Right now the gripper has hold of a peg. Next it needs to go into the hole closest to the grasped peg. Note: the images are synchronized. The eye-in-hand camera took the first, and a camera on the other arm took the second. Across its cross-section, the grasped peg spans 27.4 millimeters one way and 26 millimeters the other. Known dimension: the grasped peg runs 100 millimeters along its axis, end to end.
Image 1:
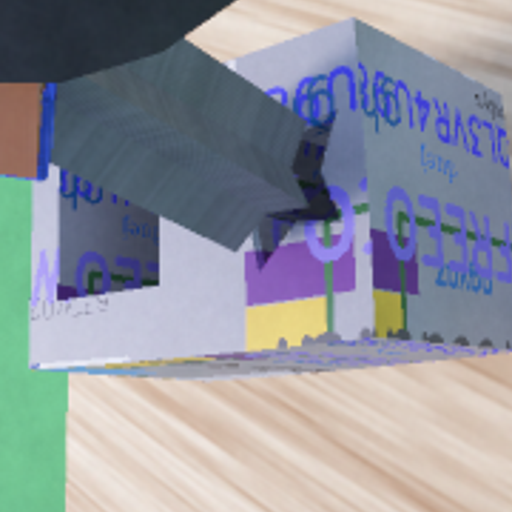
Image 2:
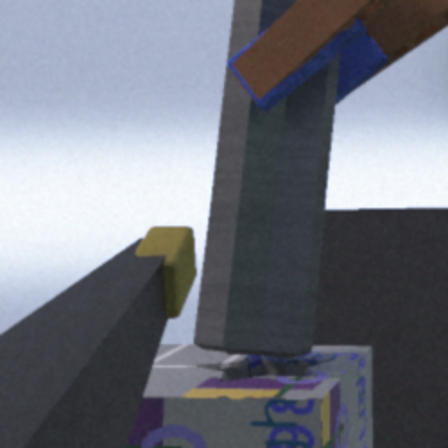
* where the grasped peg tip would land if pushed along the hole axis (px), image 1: [268, 183]
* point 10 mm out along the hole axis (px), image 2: [265, 321]
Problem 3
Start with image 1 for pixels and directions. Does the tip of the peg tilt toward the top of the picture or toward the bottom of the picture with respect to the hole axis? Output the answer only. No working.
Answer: down
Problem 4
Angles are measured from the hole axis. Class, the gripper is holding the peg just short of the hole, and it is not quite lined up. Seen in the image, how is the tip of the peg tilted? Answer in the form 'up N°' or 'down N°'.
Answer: down 10°
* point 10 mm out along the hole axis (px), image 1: [245, 170]
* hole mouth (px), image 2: [265, 366]
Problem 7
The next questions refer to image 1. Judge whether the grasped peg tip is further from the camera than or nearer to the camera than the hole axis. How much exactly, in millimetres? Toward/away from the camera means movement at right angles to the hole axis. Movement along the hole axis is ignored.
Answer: 2.2 mm further
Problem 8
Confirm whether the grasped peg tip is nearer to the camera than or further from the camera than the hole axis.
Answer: further
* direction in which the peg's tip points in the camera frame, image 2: [-0.08, 0.97, -0.23]
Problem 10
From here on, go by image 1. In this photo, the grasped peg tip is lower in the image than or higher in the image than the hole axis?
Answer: lower
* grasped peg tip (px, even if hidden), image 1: [259, 180]
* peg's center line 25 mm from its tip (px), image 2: [266, 242]
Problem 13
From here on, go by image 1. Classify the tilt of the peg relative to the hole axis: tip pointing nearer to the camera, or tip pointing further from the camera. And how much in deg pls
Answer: 0°
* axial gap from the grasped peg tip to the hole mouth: 2.8 mm
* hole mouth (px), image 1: [279, 180]
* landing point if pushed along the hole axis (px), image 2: [254, 366]
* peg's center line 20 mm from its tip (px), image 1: [194, 142]
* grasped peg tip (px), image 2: [254, 353]
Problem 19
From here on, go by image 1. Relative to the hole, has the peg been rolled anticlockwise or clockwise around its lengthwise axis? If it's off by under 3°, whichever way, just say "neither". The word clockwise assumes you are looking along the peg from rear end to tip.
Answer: anticlockwise
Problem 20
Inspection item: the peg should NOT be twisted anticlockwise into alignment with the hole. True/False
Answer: True
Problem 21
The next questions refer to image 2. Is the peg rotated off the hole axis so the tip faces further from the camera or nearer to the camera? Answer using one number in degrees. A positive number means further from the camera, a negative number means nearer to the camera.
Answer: -7
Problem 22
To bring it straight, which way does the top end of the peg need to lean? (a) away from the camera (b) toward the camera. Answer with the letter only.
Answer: b
